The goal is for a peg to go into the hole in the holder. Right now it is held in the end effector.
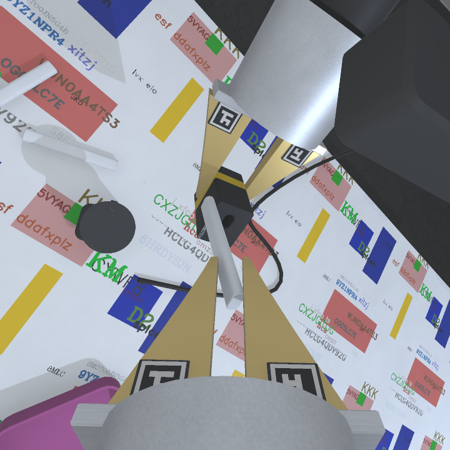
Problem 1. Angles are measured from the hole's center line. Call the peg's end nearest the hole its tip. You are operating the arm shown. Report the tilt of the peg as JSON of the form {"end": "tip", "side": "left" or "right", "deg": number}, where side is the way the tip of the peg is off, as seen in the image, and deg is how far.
{"end": "tip", "side": "left", "deg": 5}

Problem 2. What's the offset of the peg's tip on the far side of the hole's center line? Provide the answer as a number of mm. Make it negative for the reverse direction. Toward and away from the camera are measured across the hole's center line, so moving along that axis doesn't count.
-19.2

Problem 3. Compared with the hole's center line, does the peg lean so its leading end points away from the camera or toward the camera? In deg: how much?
0°

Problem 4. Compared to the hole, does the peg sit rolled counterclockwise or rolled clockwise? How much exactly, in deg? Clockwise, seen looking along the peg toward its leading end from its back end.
Counterclockwise, 4°

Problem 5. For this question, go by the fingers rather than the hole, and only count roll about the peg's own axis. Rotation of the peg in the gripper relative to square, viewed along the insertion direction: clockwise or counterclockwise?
Clockwise

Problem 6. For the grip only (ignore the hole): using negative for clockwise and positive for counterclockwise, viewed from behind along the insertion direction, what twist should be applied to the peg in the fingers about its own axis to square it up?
25°

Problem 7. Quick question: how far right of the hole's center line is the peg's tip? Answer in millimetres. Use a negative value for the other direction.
-11.2

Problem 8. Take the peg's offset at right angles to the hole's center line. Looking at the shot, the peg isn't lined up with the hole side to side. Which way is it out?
Left

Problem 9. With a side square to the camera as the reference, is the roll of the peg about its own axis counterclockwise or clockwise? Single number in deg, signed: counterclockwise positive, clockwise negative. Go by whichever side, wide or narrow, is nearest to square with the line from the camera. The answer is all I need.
-36
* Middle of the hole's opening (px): [227, 222]
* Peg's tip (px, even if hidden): [207, 203]
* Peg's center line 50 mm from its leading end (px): [222, 256]
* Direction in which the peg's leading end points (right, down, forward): [-0.21, -0.60, 0.77]
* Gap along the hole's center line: 0.9 mm
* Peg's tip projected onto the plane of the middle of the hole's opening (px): [207, 202]
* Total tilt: 5°
